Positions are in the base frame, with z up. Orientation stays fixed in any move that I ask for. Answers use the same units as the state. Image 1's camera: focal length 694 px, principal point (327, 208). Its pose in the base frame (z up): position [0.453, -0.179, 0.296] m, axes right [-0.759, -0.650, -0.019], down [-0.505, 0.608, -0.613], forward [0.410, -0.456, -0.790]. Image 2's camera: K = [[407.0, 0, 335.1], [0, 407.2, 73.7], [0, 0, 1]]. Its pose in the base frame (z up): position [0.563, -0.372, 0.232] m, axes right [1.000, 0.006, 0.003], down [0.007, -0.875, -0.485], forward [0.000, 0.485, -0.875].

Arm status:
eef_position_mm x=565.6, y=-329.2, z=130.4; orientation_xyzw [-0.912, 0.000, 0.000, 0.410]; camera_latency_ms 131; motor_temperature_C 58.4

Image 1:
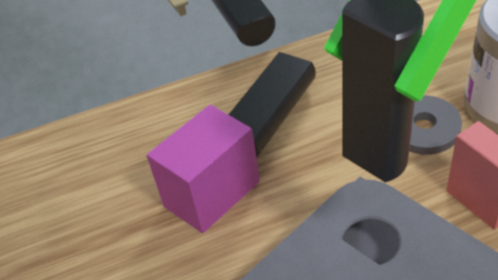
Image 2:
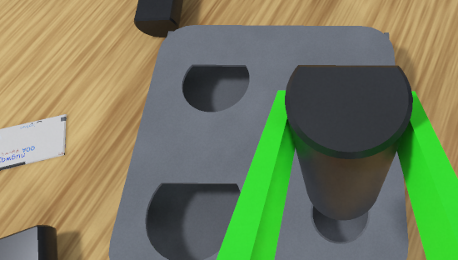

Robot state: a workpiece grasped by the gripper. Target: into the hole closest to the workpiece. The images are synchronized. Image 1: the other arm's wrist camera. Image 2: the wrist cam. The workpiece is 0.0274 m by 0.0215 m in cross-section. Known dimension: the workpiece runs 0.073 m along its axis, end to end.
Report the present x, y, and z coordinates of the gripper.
x=565.6, y=-329.2, z=130.4
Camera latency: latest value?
131 ms
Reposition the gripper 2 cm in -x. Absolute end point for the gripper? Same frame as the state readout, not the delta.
x=545.6, y=-329.2, z=130.4
